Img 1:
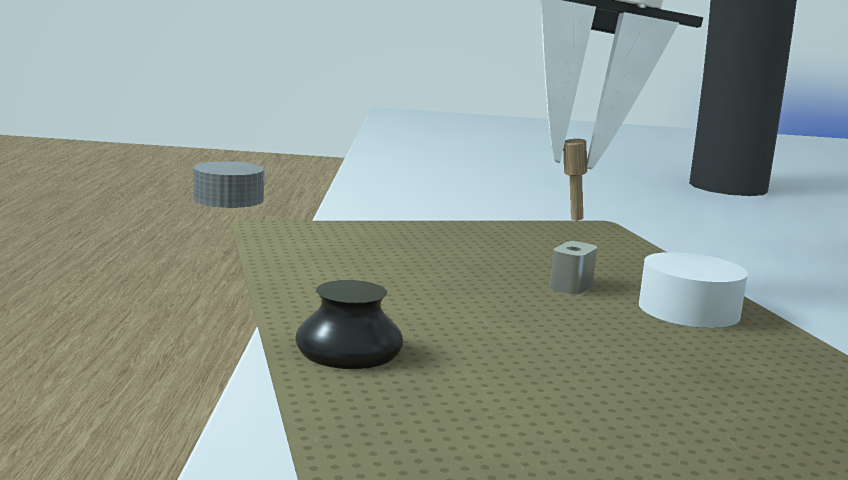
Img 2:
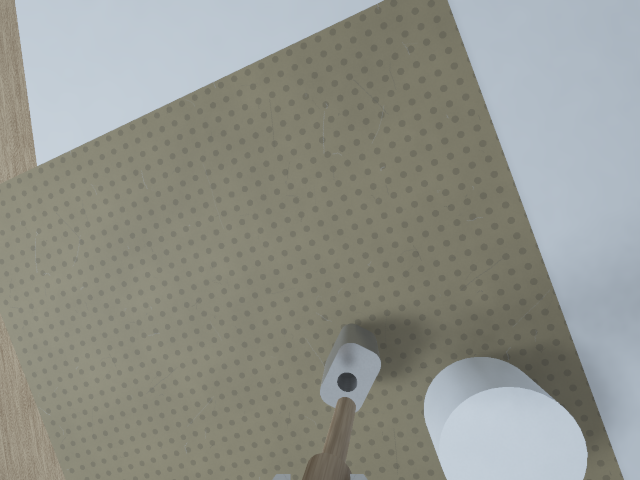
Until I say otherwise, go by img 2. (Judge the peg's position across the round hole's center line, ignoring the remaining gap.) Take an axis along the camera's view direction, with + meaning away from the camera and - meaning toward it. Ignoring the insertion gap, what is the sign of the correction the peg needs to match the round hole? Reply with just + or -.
+
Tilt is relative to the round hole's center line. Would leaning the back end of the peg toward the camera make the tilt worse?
No
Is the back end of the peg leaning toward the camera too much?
No
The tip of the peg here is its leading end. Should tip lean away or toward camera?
away
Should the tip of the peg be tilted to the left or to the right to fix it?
The tip should be tilted to the left.
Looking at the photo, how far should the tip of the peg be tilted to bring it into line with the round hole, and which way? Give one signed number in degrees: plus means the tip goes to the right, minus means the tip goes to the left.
-8°
